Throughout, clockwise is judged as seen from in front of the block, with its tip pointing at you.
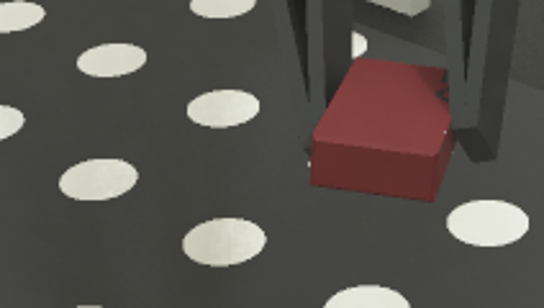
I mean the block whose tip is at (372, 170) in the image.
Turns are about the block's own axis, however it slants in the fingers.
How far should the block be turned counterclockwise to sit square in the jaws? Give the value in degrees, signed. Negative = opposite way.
15.6
